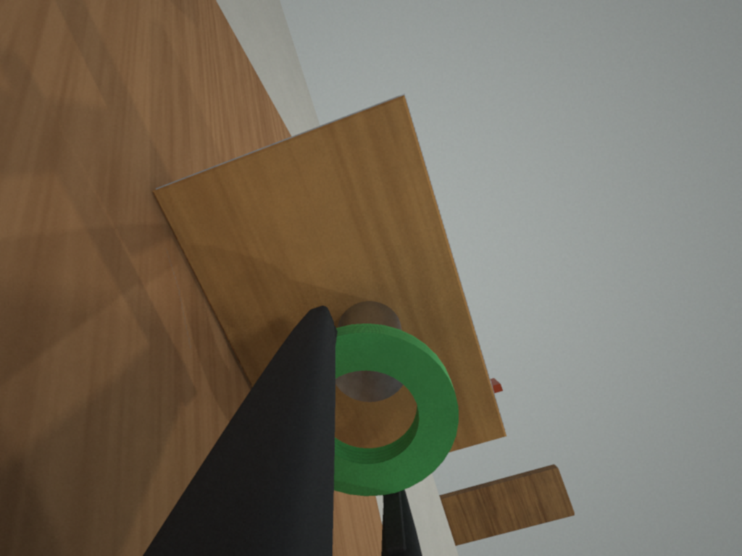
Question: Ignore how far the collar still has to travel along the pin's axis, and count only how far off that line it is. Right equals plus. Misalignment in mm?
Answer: -0.9 mm

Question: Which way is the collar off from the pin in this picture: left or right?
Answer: left

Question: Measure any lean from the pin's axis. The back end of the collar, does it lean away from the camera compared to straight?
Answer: No

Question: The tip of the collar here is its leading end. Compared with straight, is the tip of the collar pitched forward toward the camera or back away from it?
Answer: The tip is pitched back away from the camera.

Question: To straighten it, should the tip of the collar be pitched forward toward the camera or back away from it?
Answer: The tip should be pitched forward toward the camera.

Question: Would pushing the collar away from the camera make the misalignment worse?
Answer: Yes

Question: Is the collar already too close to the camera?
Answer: No

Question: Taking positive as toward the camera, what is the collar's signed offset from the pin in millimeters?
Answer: -11.2 mm

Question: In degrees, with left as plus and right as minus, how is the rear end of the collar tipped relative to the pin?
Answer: +2°
